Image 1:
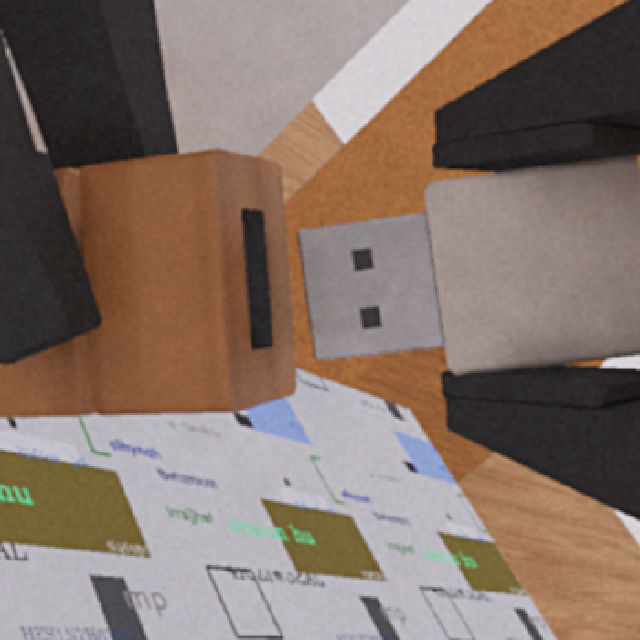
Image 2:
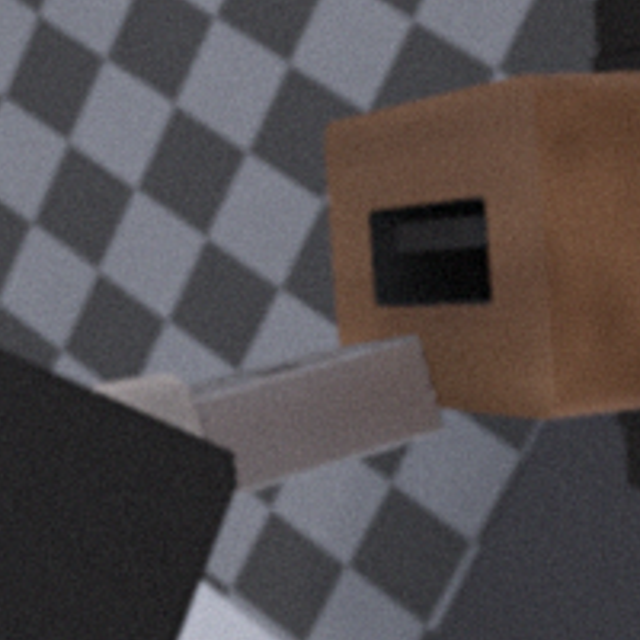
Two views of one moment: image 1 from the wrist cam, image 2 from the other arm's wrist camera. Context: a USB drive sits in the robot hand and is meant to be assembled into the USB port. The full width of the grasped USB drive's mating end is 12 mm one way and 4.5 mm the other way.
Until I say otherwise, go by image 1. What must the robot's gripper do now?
Swing the USB drive's tail end 2.9 degrees toward the bottom of the picture and 9.1 degrees to the near side, pivoting on its tip. Twist it 4.5 degrees clockwise, as seen from its tail end. Shift the USB drive 1.7 mm toward the top of the picture and 6.1 mm to the near side. Then push it straight in.
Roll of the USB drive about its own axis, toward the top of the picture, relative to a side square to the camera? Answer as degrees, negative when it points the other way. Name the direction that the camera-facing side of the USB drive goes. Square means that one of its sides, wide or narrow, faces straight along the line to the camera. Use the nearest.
-3.8
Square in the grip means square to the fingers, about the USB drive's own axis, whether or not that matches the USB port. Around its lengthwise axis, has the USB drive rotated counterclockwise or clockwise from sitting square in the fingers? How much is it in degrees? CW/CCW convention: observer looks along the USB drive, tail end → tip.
counterclockwise, 3.9 degrees
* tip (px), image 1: (310, 293)
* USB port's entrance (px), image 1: (257, 279)
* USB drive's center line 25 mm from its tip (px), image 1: (588, 259)
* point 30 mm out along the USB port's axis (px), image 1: (611, 251)
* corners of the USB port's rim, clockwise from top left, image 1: (240, 208), (264, 210), (273, 346), (250, 351)
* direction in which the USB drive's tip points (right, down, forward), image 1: [-0.96, 0.13, 0.23]
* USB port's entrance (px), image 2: (426, 254)
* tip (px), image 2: (374, 389)
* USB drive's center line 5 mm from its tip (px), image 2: (280, 416)
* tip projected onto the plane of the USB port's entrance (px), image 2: (420, 384)
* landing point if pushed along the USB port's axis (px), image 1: (286, 295)
